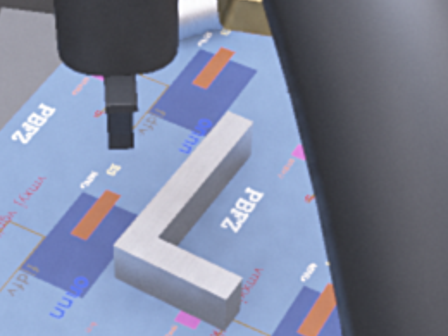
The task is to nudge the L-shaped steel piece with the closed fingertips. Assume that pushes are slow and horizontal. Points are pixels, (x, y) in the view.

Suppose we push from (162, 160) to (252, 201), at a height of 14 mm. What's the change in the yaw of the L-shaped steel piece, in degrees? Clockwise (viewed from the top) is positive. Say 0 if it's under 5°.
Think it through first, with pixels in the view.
In the view, it goes mostly right.
The center of mass is at (187, 223).
The push's line passes above the center of mass.
Pushing right, above the center of mass, turns it clockwise.
Answer: 40
